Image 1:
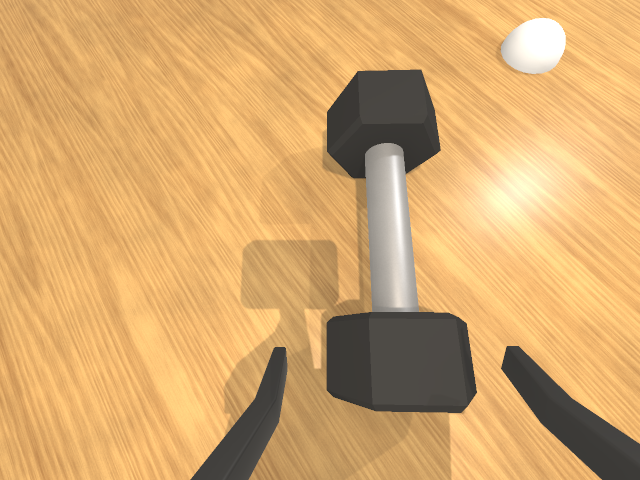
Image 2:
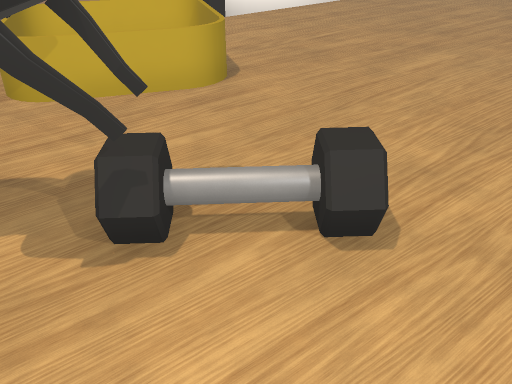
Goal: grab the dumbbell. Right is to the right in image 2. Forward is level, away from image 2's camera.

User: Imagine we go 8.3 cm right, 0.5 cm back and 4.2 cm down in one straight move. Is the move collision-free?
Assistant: Yes
